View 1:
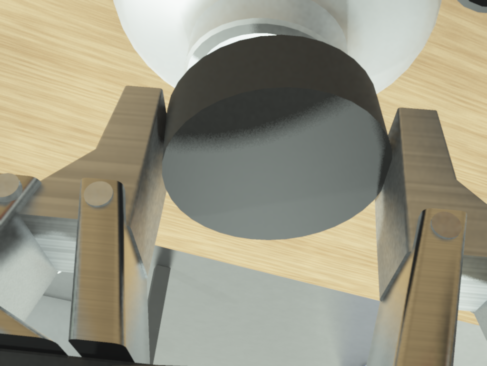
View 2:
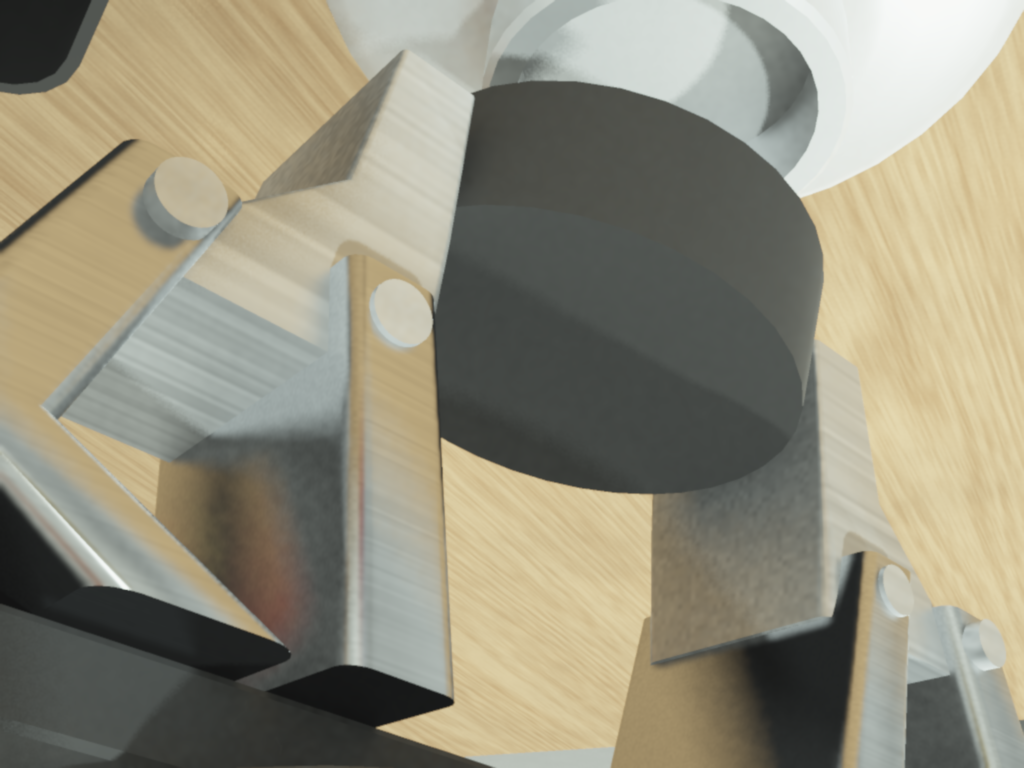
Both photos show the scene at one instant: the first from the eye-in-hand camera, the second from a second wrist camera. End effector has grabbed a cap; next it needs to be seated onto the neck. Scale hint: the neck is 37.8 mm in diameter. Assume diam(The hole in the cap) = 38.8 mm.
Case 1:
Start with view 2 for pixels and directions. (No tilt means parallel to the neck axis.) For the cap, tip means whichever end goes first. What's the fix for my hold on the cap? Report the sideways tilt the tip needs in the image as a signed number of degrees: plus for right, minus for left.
-10°

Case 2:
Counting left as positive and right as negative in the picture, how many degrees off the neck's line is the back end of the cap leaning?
10°

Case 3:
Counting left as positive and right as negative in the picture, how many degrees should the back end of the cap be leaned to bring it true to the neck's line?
-10°

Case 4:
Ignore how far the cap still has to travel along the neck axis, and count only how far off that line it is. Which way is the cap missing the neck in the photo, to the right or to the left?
It's missing it to the left.

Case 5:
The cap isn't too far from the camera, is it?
Yes, it is.

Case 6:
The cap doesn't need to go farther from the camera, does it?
No, it doesn't.

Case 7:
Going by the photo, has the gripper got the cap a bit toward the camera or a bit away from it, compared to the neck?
A bit away from the camera, 2.6 mm.
